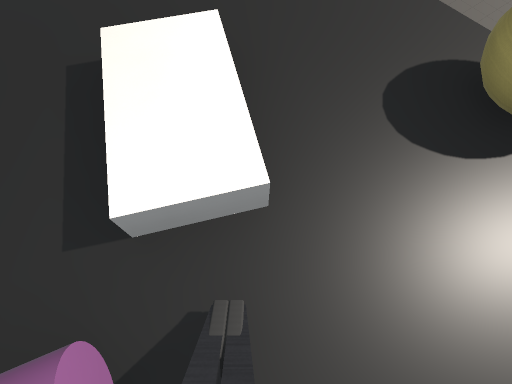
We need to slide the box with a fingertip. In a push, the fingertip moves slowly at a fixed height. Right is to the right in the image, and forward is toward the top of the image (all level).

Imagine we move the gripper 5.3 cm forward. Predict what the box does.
It slides, and turns counterclockwise by about 5° (seen from above).
